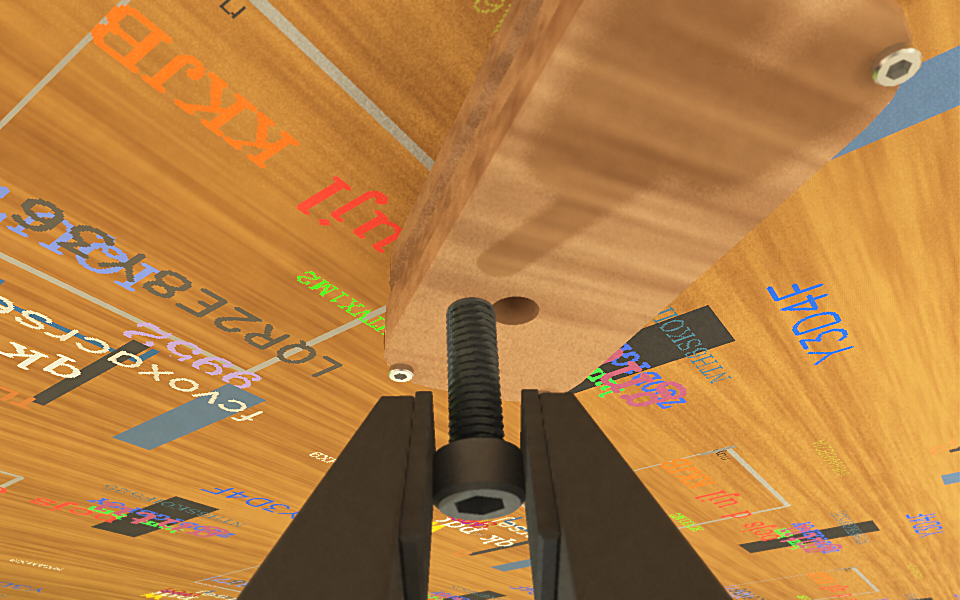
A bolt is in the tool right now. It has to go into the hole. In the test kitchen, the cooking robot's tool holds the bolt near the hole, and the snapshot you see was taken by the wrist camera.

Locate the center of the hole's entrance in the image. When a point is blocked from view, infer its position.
(514, 311)
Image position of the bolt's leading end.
(470, 311)
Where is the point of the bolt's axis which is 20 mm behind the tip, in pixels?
(475, 423)
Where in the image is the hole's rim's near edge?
(514, 296)
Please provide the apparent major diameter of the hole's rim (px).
50 px
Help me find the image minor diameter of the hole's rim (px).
28 px
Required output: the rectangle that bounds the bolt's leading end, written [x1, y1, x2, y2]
[446, 296, 494, 325]
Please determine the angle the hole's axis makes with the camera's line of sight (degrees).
55°
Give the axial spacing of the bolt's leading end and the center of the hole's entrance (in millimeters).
5.7 mm
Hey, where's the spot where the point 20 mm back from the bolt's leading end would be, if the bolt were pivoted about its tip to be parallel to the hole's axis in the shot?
(472, 426)
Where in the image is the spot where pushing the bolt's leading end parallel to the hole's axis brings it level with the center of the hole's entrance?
(470, 282)
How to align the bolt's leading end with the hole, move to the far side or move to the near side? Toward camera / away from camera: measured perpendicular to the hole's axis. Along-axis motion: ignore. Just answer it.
far side
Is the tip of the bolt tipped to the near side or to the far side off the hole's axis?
far side
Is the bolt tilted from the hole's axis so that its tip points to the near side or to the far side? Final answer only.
far side
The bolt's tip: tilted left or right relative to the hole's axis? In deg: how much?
left, 2°
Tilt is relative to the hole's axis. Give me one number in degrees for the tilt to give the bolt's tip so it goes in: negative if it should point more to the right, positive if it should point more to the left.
-2°
